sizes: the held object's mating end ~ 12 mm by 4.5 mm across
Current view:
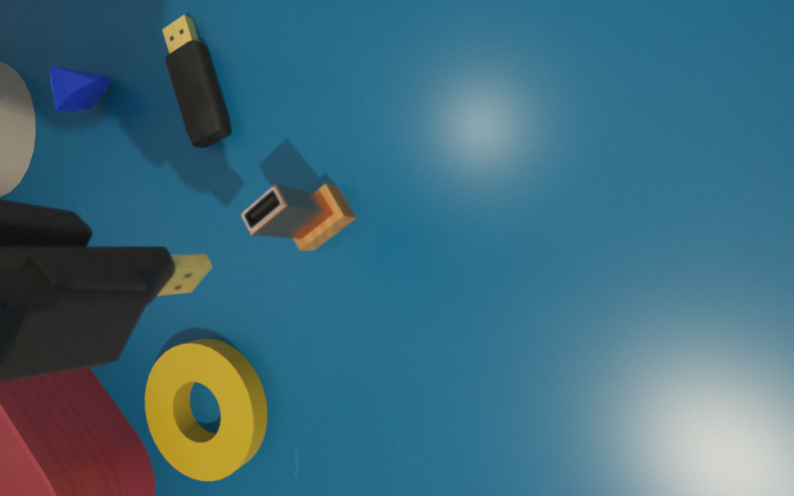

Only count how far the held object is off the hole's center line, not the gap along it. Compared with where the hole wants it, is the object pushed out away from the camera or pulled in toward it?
Pushed out
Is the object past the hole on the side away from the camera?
Yes
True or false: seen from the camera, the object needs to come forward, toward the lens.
True
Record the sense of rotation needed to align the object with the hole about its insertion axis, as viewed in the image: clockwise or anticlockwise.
clockwise
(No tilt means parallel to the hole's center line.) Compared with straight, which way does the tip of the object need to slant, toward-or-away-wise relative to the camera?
Away from the camera
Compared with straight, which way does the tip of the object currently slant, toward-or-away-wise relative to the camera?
Toward the camera
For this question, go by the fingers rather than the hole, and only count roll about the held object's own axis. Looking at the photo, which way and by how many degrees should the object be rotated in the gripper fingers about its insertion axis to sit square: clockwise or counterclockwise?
counterclockwise, 22°
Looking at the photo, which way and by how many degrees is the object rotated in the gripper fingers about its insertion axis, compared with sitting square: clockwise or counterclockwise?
clockwise, 22°
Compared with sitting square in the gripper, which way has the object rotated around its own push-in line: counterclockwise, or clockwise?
It has rotated clockwise, by 22 degrees.
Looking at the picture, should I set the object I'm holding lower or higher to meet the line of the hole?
higher
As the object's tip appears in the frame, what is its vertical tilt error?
Tip tilted up
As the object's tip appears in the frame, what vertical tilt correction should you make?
Tip tilted down
